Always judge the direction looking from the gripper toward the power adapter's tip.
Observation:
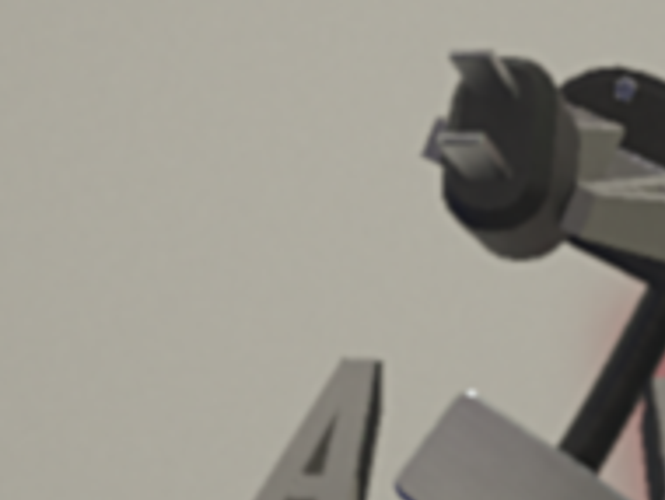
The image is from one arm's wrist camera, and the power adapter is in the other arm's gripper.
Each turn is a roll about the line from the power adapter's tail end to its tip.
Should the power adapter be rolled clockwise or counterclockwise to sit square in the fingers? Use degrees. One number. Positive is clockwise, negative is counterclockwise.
-25.5

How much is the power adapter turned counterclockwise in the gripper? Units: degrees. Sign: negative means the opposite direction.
-25.5
